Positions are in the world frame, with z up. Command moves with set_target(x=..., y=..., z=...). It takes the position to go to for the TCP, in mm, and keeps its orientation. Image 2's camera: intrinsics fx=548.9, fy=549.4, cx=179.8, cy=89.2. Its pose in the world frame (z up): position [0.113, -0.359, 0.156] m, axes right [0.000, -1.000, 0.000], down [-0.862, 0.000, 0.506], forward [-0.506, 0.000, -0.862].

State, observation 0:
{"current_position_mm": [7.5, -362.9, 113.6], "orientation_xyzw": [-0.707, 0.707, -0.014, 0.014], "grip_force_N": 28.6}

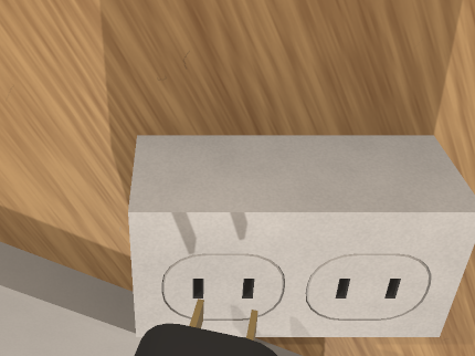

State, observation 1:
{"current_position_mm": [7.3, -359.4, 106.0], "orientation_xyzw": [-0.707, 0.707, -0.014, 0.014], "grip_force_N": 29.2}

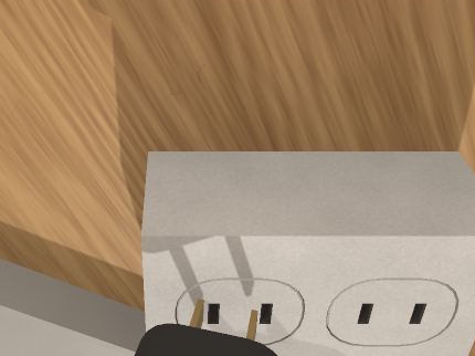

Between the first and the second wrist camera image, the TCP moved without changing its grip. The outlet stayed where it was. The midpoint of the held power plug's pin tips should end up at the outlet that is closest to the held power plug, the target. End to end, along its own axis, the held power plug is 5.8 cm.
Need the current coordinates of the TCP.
[7.3, -359.4, 106.0]

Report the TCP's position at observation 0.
[7.5, -362.9, 113.6]

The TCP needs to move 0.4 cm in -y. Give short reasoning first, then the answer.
Now at [7.3, -359.4, 106.0]
Move by [0.0, -4.0, 0.0]
x: 7.3 + 0.0 = 7.3
y: -359.4 - 4.0 = -363.4
z: 106.0 + 0.0 = 106.0
Final answer: set_target(x=7.3, y=-363.4, z=106.0)
